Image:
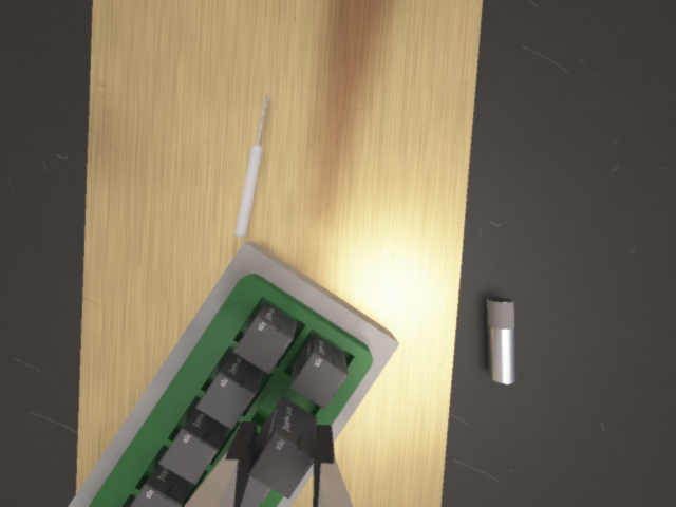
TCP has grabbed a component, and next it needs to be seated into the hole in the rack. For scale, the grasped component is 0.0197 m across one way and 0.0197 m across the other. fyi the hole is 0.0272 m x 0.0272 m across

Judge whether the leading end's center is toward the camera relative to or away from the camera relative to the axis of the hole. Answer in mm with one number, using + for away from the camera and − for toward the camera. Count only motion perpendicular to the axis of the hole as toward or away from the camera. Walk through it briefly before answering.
Leading end at (288, 422), hole at (286, 412)
Gap along the axis ≈ 11.9 mm
Pushed straight in, it lands at (291, 407)
Its miss has a component of 6.0 px toward the camera
Scale that way ≈ 1.87 px/mm
Offset = 6.0 / 1.87 = 3.2 mm
So: -3.2

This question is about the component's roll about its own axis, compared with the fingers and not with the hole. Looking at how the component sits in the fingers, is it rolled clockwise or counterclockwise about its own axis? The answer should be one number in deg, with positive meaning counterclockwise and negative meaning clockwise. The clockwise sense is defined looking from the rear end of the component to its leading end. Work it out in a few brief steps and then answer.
Across its leading end, its midline runs from (272, 412) to (304, 432)
Square in the fingers, that would run from (269, 421) to (307, 423)
So it's rolled about 29° clockwise
So: -29

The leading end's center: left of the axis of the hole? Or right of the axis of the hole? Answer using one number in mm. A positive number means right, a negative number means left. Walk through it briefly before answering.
Leading end at (288, 422), hole at (286, 412)
Gap along the axis ≈ 11.9 mm
Pushed straight in, it lands at (291, 407)
Its miss has a component of 3.5 px right
Scale that way ≈ 1.91 px/mm
Offset = 3.5 / 1.91 = 1.8 mm
So: 1.8

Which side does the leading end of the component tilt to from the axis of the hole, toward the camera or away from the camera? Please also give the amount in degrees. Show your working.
If it were straight, the component would be seen about 35° from end-on
It's seen about 35° from end-on
Its rear end leans 35 - 35 = 0°
So: 0 degrees

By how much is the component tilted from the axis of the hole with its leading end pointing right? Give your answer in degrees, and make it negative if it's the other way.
0

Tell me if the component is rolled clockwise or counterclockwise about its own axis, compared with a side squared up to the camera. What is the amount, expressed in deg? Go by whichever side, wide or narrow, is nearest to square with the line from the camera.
25 degrees clockwise
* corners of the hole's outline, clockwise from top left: (279, 377), (322, 404), (294, 447), (250, 420)
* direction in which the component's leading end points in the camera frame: [-0.04, -0.04, 1.00]
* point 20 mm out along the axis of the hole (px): (281, 441)
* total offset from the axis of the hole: 3.7 mm
